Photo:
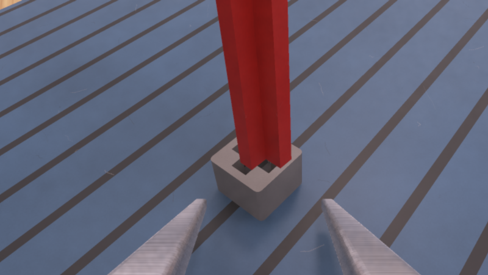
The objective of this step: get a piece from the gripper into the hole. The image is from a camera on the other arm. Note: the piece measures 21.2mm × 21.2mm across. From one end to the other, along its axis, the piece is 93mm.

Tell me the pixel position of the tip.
[265, 151]
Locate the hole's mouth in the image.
[256, 155]
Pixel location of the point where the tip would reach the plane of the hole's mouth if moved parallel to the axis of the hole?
[269, 192]
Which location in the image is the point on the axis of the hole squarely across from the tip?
[251, 113]
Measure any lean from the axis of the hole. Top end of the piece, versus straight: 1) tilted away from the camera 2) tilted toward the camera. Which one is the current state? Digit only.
1
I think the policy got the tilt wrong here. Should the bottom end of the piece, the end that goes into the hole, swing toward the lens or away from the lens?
away
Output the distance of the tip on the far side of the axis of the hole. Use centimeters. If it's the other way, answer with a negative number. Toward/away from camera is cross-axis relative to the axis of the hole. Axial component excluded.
-2.28
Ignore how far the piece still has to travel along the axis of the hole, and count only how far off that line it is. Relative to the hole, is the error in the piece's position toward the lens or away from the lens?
Toward the lens
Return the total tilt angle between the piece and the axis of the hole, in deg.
3
